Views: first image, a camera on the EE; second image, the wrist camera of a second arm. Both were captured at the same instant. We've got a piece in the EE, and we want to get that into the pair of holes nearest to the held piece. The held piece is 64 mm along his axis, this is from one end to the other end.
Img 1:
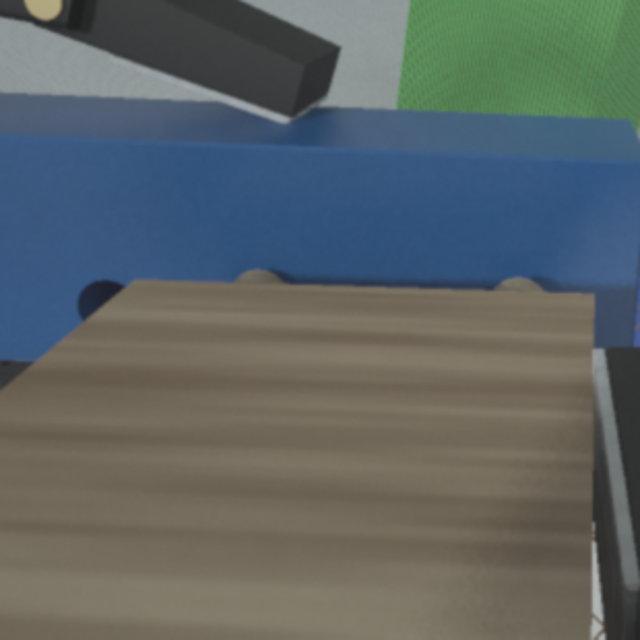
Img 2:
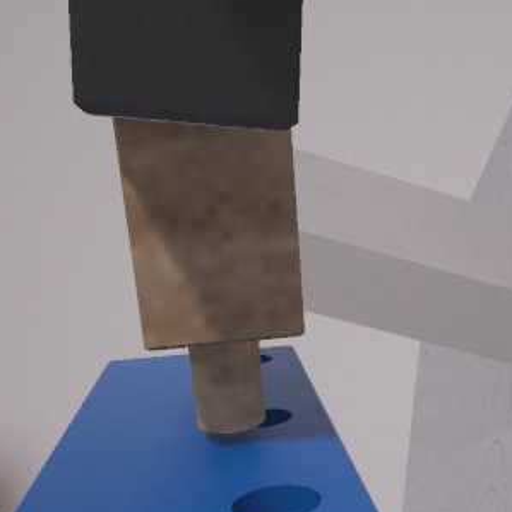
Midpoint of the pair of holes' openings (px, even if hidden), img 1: [438, 318]
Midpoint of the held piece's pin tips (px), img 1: [389, 298]
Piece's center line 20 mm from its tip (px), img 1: [341, 392]
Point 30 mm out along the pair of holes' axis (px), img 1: [407, 481]
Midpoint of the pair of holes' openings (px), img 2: [253, 384]
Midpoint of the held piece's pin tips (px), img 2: [223, 379]
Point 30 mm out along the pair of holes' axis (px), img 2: [231, 144]
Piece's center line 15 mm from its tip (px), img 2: [210, 256]
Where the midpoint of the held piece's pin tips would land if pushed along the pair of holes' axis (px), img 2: [225, 398]
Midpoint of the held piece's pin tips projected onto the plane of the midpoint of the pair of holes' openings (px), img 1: [392, 289]

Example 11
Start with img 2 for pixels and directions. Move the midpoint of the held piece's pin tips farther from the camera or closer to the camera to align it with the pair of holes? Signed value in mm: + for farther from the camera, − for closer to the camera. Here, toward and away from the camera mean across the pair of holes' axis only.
+5.5

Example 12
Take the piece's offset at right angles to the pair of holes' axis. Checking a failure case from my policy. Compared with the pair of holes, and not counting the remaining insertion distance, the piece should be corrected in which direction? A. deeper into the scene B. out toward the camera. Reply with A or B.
A

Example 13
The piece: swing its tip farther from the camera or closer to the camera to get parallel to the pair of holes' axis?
Closer

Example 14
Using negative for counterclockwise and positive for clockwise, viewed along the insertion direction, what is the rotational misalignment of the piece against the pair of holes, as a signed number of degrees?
-2.4°

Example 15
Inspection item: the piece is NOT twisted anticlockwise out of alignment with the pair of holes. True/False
False

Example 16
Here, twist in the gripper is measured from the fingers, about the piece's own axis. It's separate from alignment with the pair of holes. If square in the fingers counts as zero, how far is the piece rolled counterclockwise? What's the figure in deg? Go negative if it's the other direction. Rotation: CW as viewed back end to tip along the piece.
-0.5
